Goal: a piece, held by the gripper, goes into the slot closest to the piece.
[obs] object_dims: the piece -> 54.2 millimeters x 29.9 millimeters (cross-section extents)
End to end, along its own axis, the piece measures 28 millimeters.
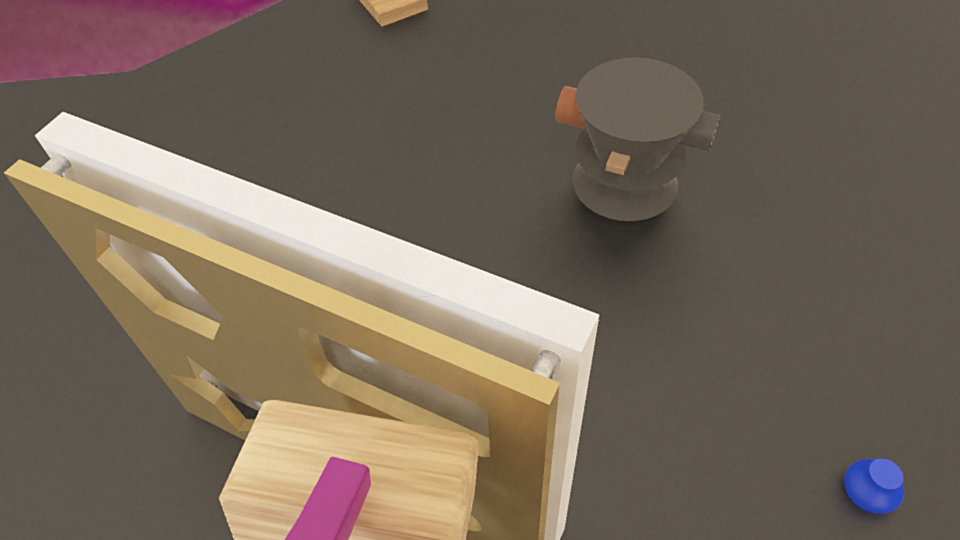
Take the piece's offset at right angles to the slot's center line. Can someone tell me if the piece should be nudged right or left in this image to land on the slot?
It should be nudged left.

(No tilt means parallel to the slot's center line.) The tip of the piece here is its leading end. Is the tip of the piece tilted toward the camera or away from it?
away

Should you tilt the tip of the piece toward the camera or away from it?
toward

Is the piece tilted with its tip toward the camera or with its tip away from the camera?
It's tilted 16.0° with its tip away from the camera.

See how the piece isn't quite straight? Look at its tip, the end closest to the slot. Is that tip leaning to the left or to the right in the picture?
Left

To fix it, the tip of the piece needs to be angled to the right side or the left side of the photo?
It needs to be angled to the right side.

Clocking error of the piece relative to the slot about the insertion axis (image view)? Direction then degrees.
CW 1.7 deg

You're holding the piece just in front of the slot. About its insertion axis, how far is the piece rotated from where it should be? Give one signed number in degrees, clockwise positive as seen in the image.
+1.7°
